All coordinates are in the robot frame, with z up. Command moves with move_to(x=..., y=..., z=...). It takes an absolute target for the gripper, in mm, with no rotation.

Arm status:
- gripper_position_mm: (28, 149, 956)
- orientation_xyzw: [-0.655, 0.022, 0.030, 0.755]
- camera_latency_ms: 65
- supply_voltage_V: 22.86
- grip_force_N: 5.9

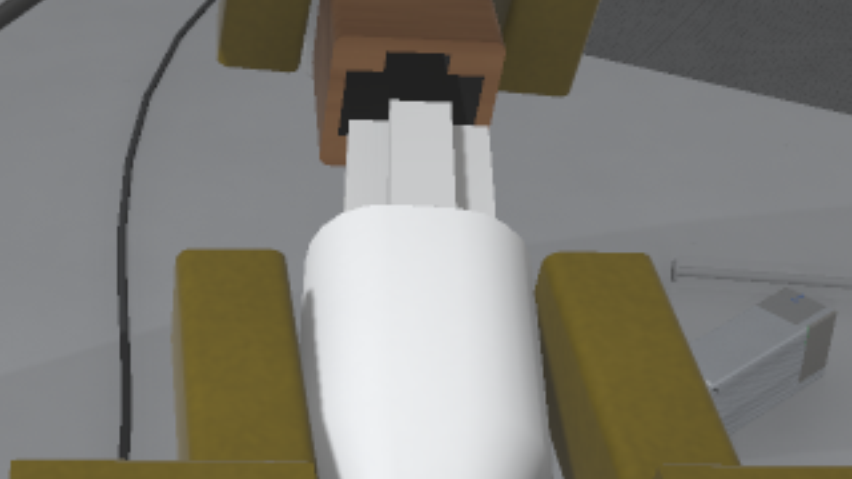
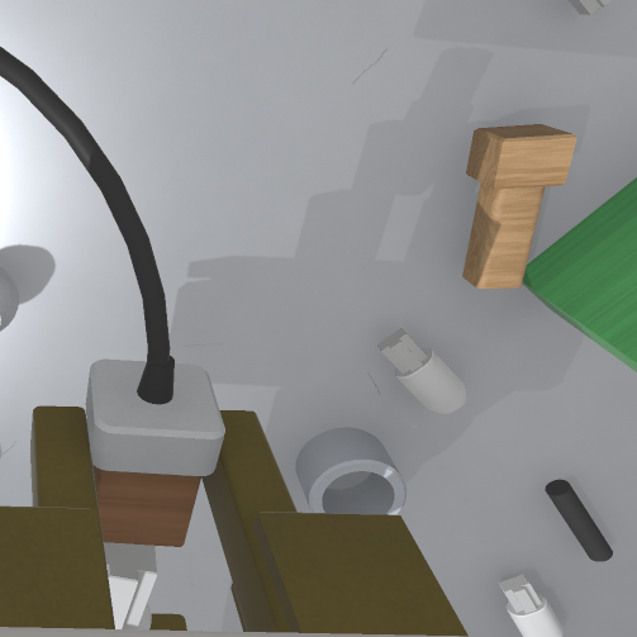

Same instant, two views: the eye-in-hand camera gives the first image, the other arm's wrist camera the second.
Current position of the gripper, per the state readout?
(28, 149, 956)
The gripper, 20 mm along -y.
move_to(x=28, y=129, z=956)
